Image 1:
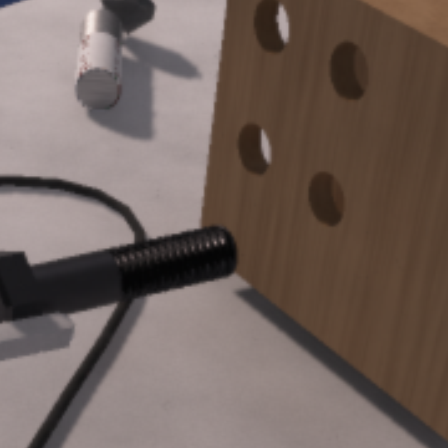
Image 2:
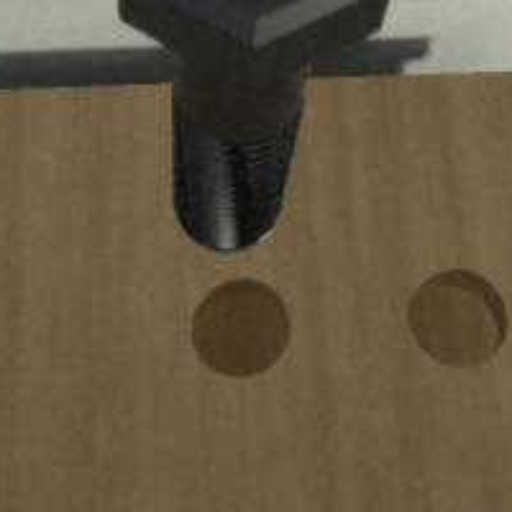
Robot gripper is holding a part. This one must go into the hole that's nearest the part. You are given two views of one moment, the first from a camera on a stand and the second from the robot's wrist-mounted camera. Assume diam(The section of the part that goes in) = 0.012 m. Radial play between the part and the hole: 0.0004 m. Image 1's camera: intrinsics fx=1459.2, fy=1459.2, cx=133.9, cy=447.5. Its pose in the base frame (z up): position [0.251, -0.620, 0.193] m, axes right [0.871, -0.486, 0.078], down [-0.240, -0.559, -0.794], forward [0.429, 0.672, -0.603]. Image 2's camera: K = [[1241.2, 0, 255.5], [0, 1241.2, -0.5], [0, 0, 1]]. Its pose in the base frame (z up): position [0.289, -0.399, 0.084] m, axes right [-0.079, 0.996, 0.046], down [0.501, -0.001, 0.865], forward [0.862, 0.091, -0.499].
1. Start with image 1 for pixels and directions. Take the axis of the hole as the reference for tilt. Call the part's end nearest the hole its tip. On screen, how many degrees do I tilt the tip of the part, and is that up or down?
2°, up

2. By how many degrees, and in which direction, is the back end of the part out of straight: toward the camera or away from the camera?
2°, away from the camera

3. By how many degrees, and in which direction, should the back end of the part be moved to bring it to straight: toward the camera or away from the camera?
2°, toward the camera

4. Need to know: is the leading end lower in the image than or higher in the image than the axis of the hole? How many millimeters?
5.3 mm lower

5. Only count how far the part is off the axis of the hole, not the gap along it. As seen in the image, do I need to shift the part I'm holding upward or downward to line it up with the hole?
upward

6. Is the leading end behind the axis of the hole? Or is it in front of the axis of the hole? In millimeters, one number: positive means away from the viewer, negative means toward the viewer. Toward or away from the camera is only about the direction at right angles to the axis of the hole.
2.3

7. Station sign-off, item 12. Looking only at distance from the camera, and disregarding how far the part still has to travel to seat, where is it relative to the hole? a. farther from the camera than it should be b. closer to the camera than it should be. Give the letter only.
a
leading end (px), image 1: (224, 250)
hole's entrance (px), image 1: (326, 199)
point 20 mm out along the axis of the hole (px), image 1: (256, 217)
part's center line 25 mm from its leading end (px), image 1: (125, 272)
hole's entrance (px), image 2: (240, 326)
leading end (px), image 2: (227, 202)
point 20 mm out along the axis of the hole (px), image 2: (240, 277)
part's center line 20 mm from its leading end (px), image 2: (234, 127)
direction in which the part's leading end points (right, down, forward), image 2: [-0.06, 0.50, 0.87]
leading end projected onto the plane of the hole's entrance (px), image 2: (229, 282)
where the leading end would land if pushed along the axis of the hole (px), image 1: (325, 223)

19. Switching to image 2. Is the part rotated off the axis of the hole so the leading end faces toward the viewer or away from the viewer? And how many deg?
0°
